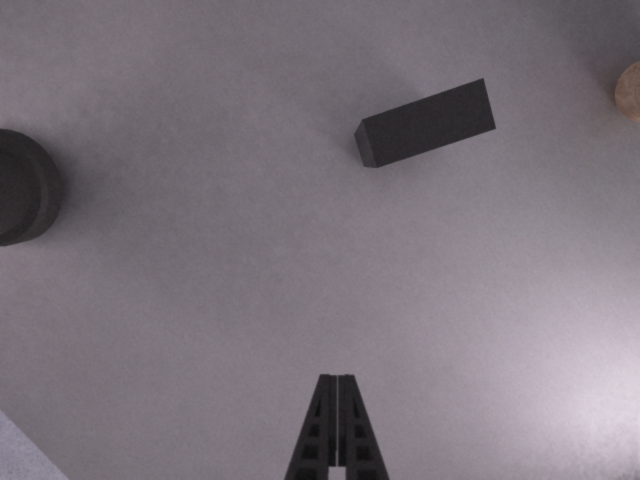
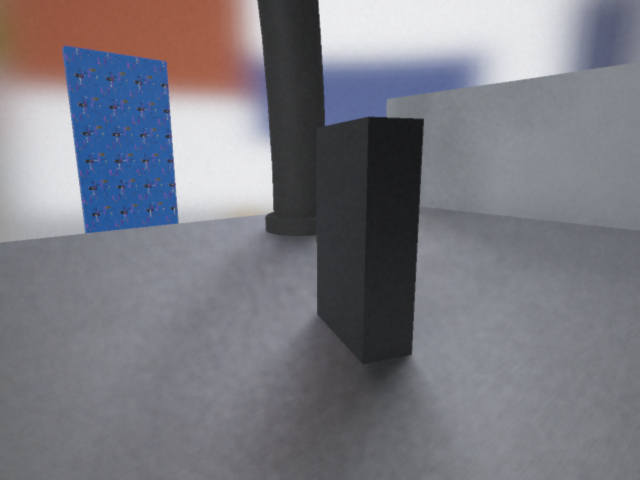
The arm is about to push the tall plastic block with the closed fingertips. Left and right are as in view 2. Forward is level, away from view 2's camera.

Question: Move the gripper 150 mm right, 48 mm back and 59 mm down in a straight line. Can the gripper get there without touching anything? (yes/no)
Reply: yes
